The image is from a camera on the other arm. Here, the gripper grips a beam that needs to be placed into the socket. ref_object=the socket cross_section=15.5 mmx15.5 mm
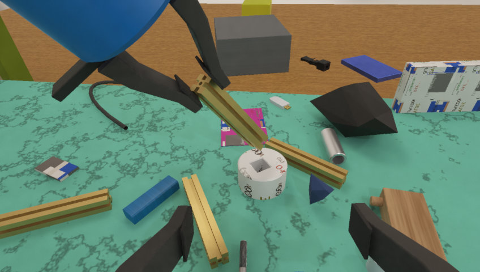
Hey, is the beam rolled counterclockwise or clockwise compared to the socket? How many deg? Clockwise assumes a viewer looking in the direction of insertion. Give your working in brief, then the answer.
Across its lower end, its midline runs from [255, 148] to [262, 135]
Matched to the socket, that would run from [253, 146] to [264, 136]
So it's rolled about 19° counterclockwise
=> Counterclockwise, 19°
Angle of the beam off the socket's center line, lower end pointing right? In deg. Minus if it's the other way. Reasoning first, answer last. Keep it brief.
Lower end at [259, 141]
50 mm back along its center line: [232, 114]
If it were straight, that would be at [259, 96]
The difference has a component of 26.8 px left
At about 1.17 px/mm, that's 26.8 / 1.17 = 22.9 mm
Its back end leans asin(22.9 / 50) = 27° that way, so its lower end points right
=> 27
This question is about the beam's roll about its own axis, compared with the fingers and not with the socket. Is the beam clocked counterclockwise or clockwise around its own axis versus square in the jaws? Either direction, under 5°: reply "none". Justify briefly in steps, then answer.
Across its lower end, its midline runs from [255, 148] to [262, 135]
Square in the fingers, that would run from [253, 146] to [265, 136]
So it's rolled about 27° counterclockwise
=> Counterclockwise
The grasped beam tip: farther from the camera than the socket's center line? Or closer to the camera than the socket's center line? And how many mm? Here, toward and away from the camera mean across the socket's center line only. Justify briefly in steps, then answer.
Lower end at [259, 141], socket at [260, 164]
Gap along the axis ≈ 22.0 mm
Pushed straight in, it lands at [258, 158]
Its miss has a component of 6.1 px farther from the camera
Scale that way ≈ 0.67 px/mm
Offset = 6.1 / 0.67 = 9.1 mm
=> Farther, 9.1 mm
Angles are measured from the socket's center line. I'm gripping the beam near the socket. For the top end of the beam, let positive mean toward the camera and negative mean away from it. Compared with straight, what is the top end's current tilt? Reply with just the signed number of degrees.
22
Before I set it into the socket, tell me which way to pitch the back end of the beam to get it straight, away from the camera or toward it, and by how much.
Away from the camera by 22°
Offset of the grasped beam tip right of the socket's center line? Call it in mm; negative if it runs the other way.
-1.5
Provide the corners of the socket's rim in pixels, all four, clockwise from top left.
[249, 162], [262, 157], [270, 166], [257, 172]
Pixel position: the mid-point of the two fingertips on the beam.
[208, 91]
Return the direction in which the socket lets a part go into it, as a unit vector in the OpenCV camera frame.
[0.03, 0.80, 0.60]
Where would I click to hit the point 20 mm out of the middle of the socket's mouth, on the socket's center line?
[260, 149]
